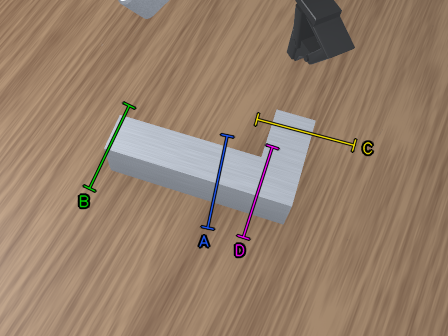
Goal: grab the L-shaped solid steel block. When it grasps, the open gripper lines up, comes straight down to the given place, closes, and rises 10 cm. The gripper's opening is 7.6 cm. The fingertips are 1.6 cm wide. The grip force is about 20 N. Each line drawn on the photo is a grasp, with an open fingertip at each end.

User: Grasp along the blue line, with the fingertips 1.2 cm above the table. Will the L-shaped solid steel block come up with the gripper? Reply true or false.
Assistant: true
